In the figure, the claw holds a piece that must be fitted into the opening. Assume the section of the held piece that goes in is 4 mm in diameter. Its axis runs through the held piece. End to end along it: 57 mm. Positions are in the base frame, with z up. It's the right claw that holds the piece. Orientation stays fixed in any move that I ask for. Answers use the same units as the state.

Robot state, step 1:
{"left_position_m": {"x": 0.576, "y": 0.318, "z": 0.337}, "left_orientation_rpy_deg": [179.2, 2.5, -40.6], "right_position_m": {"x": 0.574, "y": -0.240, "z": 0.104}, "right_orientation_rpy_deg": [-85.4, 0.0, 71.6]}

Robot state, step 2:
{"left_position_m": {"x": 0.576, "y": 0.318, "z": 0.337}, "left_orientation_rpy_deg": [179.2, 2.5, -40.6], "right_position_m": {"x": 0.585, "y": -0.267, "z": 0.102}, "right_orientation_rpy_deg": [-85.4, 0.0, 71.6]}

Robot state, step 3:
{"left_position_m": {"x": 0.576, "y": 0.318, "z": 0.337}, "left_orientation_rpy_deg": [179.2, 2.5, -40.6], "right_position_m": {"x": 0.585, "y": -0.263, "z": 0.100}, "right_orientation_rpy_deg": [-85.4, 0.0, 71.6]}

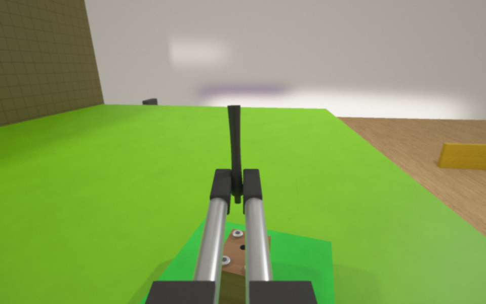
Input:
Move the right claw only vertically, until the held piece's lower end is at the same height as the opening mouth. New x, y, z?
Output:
{"x": 0.585, "y": -0.263, "z": 0.072}
